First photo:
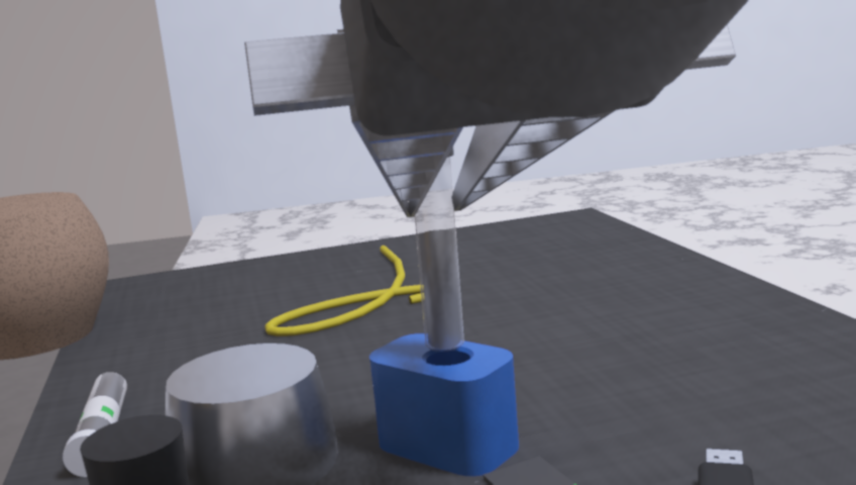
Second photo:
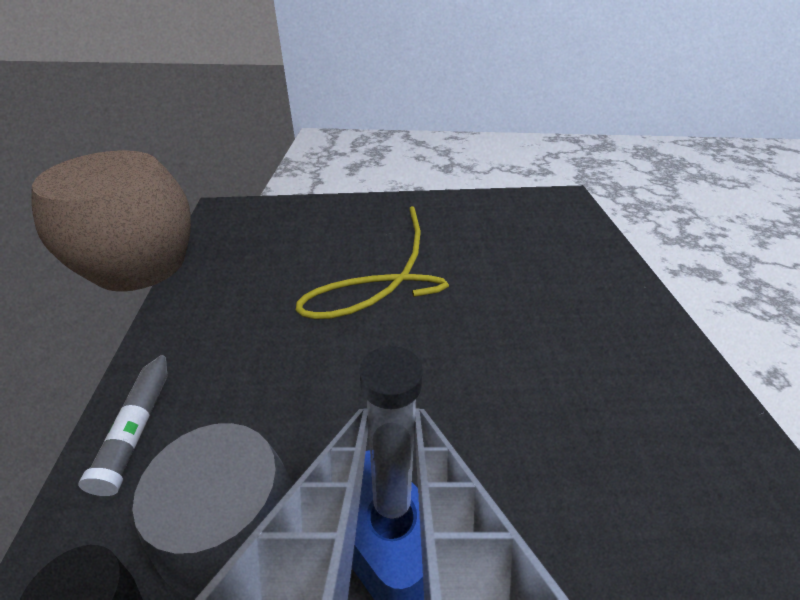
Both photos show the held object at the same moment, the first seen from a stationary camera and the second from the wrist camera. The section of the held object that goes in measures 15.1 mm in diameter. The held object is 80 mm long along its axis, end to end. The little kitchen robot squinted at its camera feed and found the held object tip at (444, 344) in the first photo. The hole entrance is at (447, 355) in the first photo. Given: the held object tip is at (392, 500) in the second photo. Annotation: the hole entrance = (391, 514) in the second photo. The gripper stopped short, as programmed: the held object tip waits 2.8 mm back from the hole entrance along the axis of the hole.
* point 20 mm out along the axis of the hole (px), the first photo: (443, 306)
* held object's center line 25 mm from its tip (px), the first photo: (439, 283)
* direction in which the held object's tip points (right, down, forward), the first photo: [0.08, 0.97, 0.25]
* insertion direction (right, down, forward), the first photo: [0.09, 0.96, 0.25]
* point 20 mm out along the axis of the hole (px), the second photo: (391, 490)
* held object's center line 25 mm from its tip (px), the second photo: (391, 468)
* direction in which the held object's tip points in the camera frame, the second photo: [-0.01, 0.76, 0.65]
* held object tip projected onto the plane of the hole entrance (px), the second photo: (392, 503)
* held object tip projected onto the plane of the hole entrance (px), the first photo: (445, 351)

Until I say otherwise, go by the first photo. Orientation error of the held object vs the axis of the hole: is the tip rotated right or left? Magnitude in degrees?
0.4° left

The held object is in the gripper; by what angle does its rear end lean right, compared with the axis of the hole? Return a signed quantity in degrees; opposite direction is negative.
0.4

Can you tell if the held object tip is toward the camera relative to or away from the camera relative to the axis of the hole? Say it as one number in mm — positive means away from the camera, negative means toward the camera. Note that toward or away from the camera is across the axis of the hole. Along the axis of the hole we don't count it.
4.4

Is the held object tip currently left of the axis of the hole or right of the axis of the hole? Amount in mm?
0.8 mm left

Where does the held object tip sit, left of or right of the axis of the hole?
left
